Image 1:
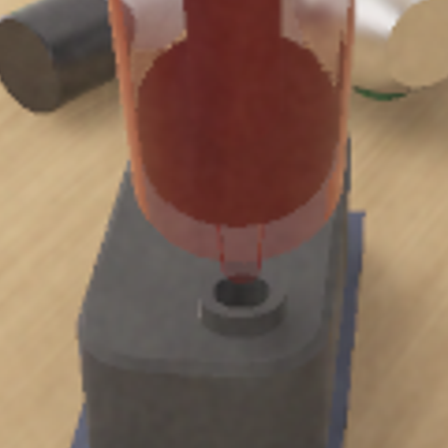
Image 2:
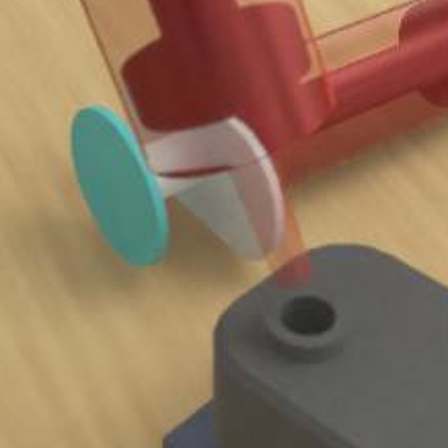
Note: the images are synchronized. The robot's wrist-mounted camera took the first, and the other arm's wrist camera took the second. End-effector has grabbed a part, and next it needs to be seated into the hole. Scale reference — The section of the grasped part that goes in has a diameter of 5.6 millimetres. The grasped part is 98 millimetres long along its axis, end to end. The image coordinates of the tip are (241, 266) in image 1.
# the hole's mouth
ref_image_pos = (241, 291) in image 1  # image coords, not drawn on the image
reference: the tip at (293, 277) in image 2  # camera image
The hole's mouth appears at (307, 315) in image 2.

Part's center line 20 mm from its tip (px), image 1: (238, 167)
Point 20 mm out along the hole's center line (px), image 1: (238, 143)
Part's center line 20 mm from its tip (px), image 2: (238, 125)
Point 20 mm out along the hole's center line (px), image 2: (316, 183)
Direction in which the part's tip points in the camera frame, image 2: [0.33, 0.86, 0.40]
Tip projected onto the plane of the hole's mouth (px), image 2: (292, 308)
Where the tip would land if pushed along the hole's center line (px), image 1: (242, 302)
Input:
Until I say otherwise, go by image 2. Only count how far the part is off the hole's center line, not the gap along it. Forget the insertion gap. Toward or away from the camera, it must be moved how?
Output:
Toward the camera
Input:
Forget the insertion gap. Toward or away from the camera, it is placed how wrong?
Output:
Too far away from the camera
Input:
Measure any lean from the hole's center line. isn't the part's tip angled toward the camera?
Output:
yes
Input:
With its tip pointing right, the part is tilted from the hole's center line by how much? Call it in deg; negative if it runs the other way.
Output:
21
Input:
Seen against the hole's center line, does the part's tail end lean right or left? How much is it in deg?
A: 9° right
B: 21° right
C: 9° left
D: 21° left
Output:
D
